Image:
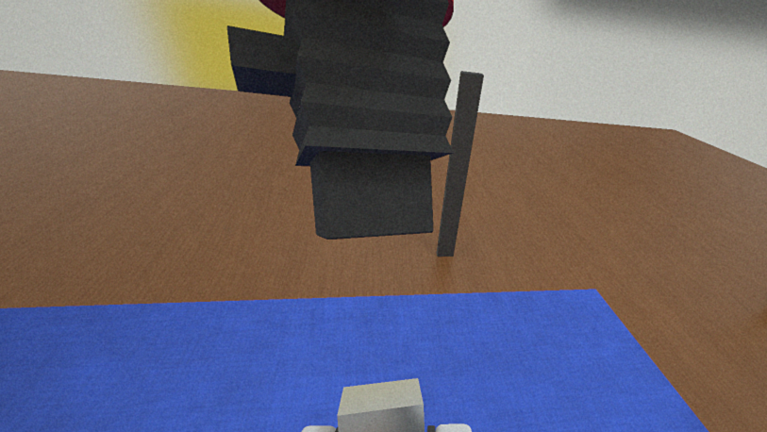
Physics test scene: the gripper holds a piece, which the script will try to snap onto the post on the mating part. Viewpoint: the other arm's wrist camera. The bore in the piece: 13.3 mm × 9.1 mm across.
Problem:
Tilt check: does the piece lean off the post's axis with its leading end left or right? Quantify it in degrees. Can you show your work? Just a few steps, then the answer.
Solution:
Leading end at [373, 234]
30 mm back along its center line: [361, 49]
If it were straight, that would be at [361, 49]
The difference has a component of 0.1 px left
At about 6.36 px/mm, that's 0.1 / 6.36 = 0.0 mm
Its rear end leans asin(0.0 / 30) = 0° that way
Final answer: 0 degrees
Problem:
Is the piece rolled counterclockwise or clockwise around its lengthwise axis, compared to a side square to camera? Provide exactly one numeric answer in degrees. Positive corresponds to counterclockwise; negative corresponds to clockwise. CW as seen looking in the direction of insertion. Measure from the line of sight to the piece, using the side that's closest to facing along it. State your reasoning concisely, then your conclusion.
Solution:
Across its leading end, its midline runs from [320, 237] to [420, 231]
Square to the camera, that would run from [320, 236] to [423, 231]
So it's rolled about 15° counterclockwise
Final answer: +15
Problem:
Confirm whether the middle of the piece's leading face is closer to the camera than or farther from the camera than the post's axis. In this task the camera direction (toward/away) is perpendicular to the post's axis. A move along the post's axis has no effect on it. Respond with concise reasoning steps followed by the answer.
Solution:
Leading end at [373, 234], post at [381, 395]
Gap along the axis ≈ 24.8 mm
Pushed straight on, it lands at [382, 369]
Its miss has a component of 25.2 px farther from the camera
Scale that way ≈ 2.83 px/mm
Offset = 25.2 / 2.83 = 8.9 mm
Final answer: farther
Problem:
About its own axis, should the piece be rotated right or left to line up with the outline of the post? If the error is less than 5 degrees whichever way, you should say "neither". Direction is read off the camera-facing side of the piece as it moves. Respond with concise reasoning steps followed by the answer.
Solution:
Across its leading end, its midline runs from [320, 237] to [420, 231]
Matched to the post, that would run from [320, 236] to [423, 231]
So it's rolled about 17° right
Final answer: left
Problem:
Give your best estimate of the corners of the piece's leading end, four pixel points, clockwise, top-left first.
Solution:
[315, 235], [407, 230], [435, 232], [326, 240]
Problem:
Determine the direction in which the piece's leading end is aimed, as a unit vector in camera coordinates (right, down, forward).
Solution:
[0.04, 0.99, 0.13]
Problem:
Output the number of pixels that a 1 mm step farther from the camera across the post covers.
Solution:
3.3
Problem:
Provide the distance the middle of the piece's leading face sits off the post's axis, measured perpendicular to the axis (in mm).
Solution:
8.9
